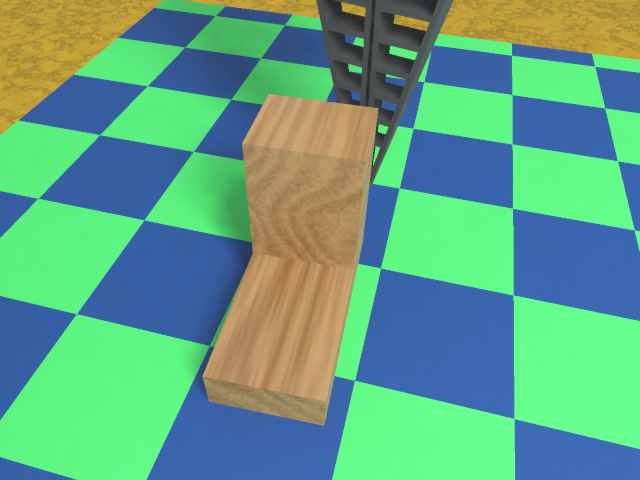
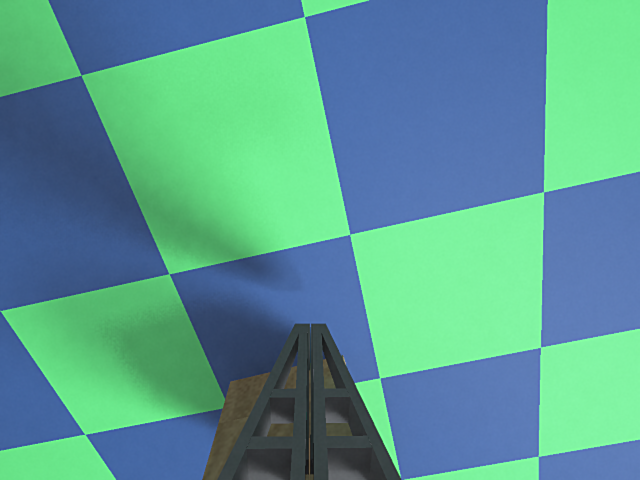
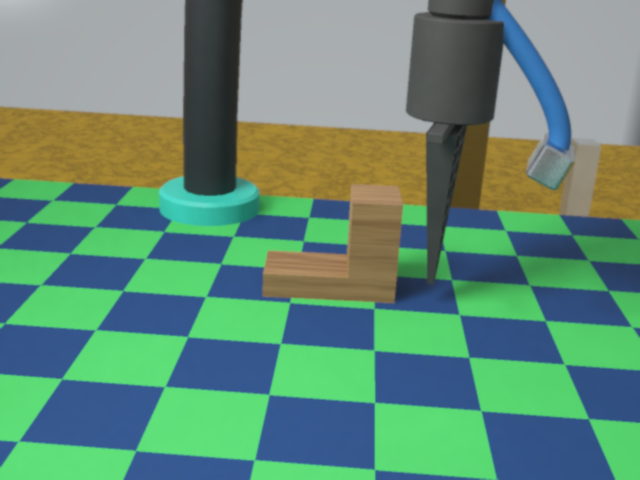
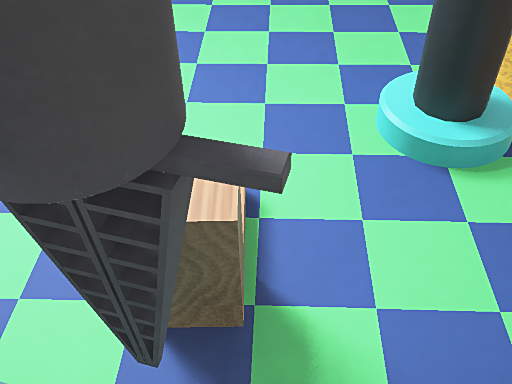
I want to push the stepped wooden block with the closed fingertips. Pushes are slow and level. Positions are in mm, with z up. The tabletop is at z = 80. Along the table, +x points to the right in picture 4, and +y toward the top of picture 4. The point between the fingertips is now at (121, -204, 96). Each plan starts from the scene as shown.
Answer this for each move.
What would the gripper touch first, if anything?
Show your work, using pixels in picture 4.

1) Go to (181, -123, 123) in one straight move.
Path of the gripper's tip: (149, 360) to (288, 179)
Height above the table: 16 mm to 43 mm
After 21 mm, a finger hits the stepped wooden block at (130, 221).
Answer: The stepped wooden block

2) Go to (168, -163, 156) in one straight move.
Path of the gripper's tip: (149, 360) to (261, 184)
Height above the table: 16 mm to 76 mm
After 40 mm, a finger hits the stepped wooden block at (168, 221).
Answer: The stepped wooden block
